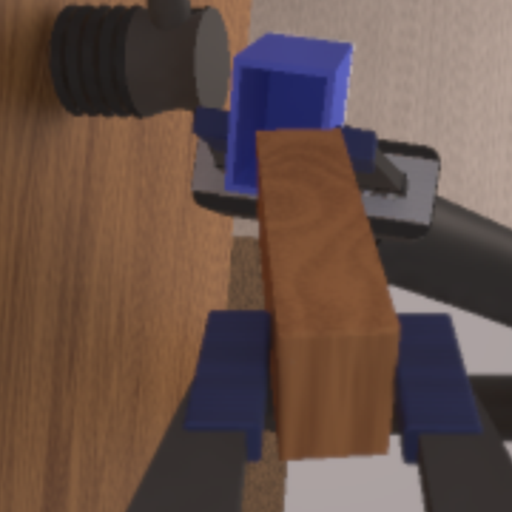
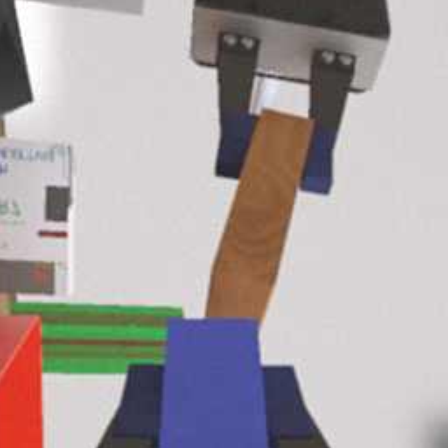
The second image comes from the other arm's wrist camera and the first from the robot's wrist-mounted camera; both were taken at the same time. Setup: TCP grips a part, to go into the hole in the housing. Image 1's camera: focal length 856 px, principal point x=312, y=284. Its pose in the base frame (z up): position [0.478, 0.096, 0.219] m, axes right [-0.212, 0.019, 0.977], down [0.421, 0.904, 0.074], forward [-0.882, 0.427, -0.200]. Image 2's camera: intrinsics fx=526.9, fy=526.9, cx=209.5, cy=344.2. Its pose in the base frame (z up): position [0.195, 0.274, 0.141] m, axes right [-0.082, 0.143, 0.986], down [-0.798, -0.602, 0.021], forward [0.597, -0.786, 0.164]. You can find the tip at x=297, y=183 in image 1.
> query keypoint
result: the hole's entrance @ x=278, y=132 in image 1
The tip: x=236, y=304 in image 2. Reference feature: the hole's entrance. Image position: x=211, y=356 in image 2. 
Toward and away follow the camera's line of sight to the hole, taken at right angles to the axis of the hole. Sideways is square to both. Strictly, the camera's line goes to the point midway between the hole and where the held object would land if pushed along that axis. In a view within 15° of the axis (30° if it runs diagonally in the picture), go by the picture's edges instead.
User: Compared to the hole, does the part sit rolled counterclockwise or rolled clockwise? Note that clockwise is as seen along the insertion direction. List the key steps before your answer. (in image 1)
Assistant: Across its tip, its midline runs from x=260, y=184 to x=334, y=181
Matched to the hole, that would run from x=260, y=181 to x=334, y=184
So it's rolled about 5° counterclockwise
So: counterclockwise
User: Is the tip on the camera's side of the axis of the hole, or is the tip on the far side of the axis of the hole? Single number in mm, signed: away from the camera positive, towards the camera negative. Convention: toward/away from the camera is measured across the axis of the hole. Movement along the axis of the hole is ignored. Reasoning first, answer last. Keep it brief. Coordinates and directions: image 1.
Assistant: Image 1: tip at x=297, y=183, hole at x=278, y=132
Image 2: tip at x=236, y=304, hole at x=211, y=356
Let g be the gap along the axis, d the offset away from image 1's camera, and s the offset to the right in image 1
s ≈ 9.9 mm
In image 1 it looks 6.5 mm out along the axis: 0.29 g + 0.95 d - 0.08 s = 6.5
In image 2 it looks 15.3 mm out along the axis: 0.79 g + 0.57 d + 0.24 s = 15.3
Solving: g = 13.9 mm, d = 3.4 mm
So: +3.4
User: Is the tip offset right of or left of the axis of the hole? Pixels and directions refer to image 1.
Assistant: right
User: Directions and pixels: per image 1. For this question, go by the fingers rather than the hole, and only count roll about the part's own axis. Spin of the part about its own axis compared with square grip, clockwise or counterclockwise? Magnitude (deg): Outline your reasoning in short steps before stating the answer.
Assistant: Across its tip, its midline runs from x=260, y=184 to x=334, y=181
Square in the fingers, that would run from x=260, y=184 to x=334, y=181
So it's rolled about 0°
So: 0°
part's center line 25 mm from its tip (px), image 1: x=308, y=240
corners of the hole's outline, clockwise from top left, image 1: x=240, y=66, x=327, y=77, x=313, y=196, x=232, y=184
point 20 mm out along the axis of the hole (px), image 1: x=262, y=154
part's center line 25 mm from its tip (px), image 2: x=253, y=242
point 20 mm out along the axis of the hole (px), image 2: x=210, y=306
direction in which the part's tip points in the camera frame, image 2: [-0.25, 0.84, -0.48]
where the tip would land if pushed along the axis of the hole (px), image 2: x=238, y=340
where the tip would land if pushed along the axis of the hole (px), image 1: x=306, y=166
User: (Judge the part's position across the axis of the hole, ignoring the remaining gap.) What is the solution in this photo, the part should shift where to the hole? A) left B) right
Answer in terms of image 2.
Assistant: A
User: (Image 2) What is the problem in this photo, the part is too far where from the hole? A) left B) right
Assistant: B
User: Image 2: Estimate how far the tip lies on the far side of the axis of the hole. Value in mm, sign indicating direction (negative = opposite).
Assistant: -6.8
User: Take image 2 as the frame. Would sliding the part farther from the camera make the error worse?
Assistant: No
